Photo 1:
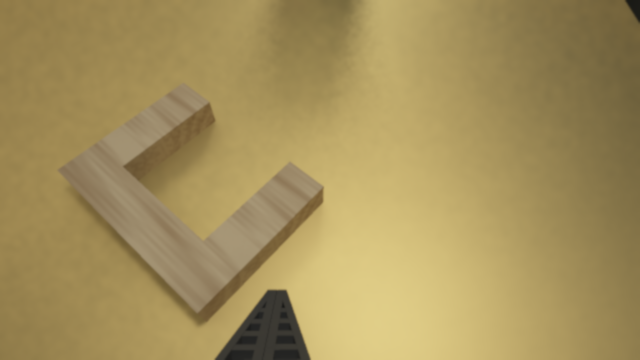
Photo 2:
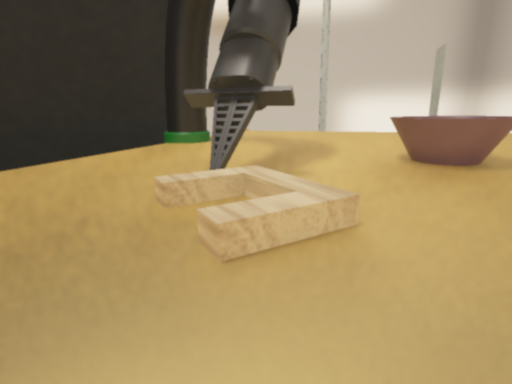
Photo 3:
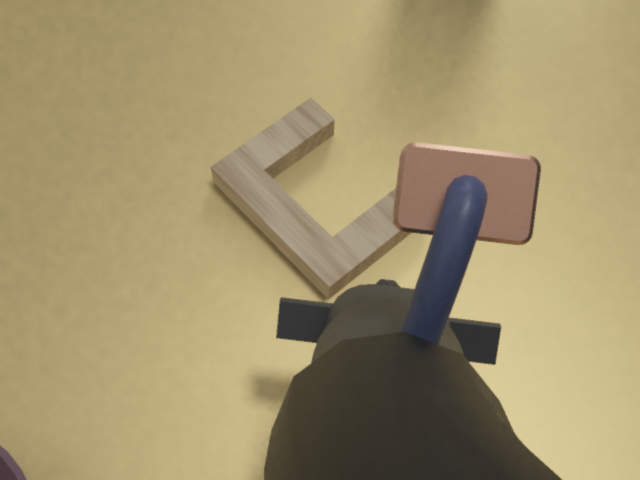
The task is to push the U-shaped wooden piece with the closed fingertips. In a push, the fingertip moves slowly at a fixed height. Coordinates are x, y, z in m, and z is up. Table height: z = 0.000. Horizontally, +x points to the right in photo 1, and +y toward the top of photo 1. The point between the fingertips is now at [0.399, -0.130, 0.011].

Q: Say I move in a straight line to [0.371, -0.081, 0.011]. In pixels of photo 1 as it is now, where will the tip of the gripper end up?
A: [227, 197]

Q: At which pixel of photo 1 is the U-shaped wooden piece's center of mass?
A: [181, 196]

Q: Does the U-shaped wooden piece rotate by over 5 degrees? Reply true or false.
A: true

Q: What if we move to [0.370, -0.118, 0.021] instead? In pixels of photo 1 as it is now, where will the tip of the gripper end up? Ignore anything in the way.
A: [209, 261]

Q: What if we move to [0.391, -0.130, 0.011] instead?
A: [260, 297]
